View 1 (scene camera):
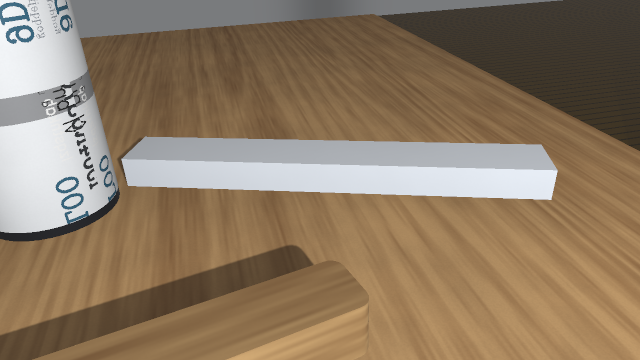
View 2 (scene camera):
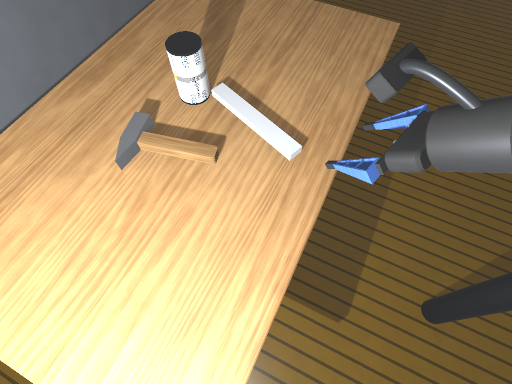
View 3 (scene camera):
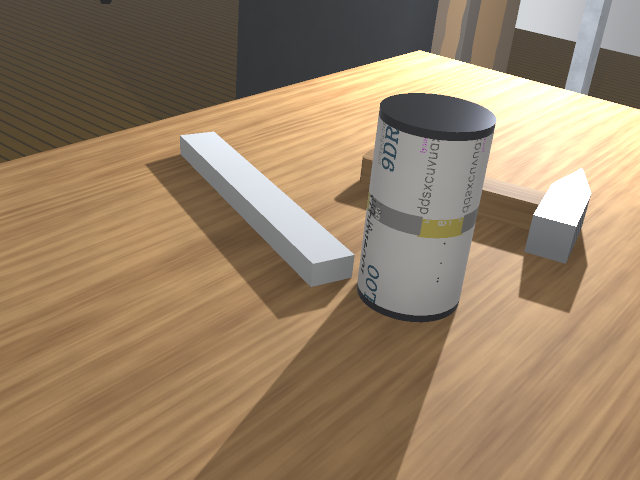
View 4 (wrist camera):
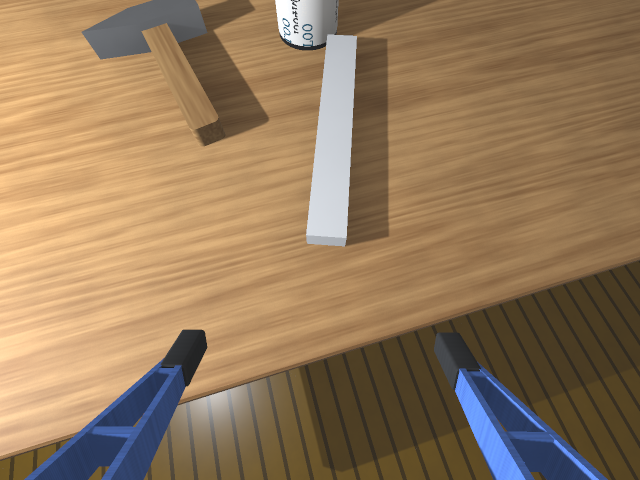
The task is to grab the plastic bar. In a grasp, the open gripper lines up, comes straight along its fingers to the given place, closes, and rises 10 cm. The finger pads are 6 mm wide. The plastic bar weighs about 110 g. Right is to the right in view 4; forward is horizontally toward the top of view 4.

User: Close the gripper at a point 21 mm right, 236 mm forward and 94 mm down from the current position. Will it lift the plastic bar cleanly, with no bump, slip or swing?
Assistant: Yes.
